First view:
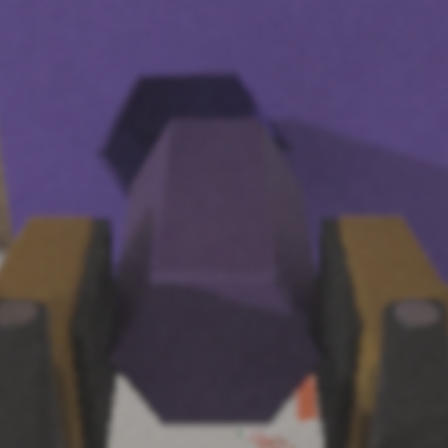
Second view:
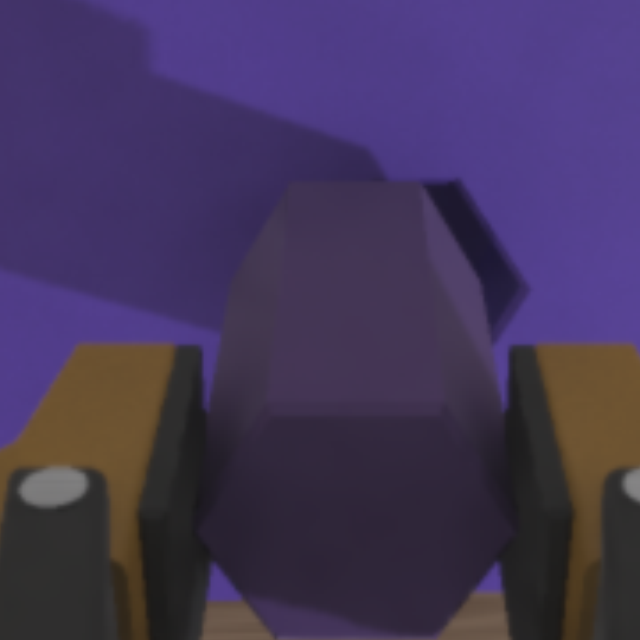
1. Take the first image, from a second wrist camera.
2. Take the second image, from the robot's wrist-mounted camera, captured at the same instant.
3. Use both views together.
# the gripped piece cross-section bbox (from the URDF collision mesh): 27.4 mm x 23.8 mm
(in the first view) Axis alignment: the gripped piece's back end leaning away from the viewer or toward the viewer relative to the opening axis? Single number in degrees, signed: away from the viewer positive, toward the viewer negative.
0
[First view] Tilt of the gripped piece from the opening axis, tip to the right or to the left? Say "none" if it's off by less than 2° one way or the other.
none
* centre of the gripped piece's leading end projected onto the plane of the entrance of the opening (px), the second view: (355, 263)
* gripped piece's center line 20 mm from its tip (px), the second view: (355, 371)
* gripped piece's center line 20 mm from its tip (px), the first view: (216, 248)
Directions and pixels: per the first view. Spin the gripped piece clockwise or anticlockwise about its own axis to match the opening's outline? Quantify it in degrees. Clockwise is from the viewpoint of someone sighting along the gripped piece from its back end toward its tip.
anticlockwise, 2°
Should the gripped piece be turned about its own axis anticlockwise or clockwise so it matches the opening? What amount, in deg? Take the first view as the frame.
anticlockwise, 2°
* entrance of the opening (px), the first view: (193, 152)
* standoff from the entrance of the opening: 3.6 mm
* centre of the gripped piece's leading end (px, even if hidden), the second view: (355, 278)
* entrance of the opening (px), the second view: (388, 294)
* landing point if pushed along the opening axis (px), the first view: (216, 174)
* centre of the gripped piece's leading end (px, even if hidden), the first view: (216, 184)
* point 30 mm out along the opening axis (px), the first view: (188, 248)
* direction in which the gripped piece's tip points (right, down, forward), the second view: [0.00, -0.45, 0.89]
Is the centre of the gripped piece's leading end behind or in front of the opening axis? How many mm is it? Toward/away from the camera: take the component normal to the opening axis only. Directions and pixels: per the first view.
behind, 3.8 mm
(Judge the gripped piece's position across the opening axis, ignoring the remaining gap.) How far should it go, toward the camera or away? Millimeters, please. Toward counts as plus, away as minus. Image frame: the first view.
+3.8 mm
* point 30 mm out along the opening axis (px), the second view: (395, 441)
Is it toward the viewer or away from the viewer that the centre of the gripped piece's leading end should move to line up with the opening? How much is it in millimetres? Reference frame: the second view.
away, 4.0 mm
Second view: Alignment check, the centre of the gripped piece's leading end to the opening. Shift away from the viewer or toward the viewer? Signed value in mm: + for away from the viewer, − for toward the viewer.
+4.0
